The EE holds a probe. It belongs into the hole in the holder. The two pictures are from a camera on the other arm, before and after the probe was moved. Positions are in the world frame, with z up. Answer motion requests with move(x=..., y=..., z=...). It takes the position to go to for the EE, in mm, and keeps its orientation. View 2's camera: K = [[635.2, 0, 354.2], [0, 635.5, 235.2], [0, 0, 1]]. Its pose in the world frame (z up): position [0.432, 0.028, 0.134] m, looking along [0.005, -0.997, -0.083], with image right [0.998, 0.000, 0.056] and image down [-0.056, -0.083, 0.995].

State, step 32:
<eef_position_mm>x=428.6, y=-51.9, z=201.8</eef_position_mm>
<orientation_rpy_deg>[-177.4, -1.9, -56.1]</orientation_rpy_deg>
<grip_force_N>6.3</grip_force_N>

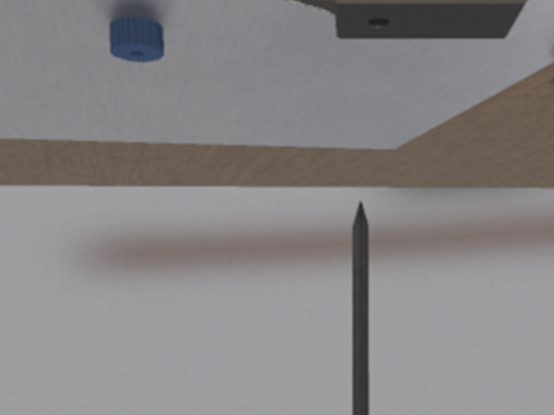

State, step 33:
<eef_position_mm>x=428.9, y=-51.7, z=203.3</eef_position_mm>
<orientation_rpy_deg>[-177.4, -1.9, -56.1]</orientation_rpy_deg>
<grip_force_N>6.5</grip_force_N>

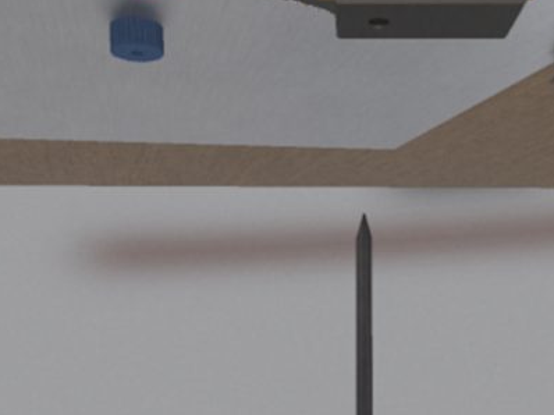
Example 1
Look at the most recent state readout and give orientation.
[-177.4, -1.9, -56.1]
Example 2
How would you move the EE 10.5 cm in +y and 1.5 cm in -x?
move(x=413.9, y=53.3, z=203.3)
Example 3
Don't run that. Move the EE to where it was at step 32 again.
move(x=428.6, y=-51.9, z=201.8)
